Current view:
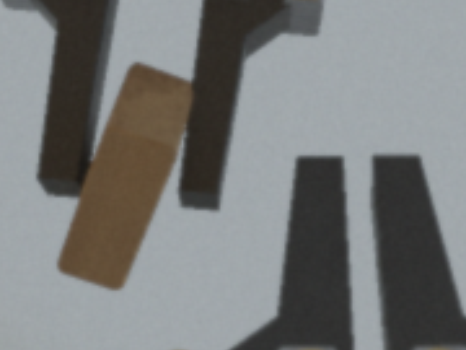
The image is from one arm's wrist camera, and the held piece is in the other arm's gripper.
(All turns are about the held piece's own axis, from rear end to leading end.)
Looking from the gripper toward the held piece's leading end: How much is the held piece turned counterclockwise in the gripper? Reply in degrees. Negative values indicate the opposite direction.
17

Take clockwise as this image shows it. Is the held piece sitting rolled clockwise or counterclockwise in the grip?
Clockwise

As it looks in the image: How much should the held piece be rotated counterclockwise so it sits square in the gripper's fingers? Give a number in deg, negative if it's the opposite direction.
17
